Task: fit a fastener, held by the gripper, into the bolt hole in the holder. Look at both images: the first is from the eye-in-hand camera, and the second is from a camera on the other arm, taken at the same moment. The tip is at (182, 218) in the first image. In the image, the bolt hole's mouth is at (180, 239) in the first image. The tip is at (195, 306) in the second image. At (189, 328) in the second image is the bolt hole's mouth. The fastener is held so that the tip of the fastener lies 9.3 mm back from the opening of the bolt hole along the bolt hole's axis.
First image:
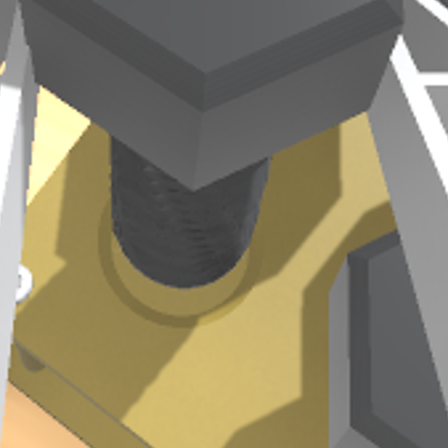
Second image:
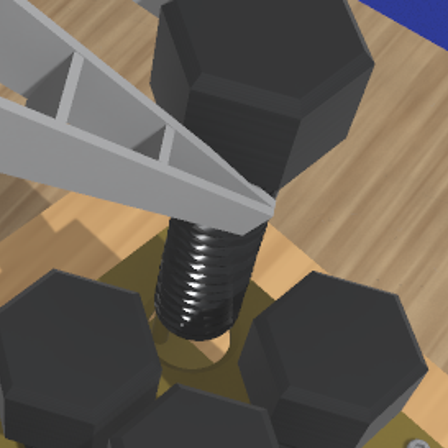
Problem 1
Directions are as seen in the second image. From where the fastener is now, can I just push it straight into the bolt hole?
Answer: Yes. It's lined up and straight, so push it straight in.
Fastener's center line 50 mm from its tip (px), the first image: (199, 62)
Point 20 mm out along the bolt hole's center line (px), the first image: (185, 191)
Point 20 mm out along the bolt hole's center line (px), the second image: (202, 279)
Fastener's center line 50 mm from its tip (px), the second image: (235, 157)
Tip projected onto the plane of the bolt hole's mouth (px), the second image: (190, 328)
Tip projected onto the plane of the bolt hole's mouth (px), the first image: (180, 239)
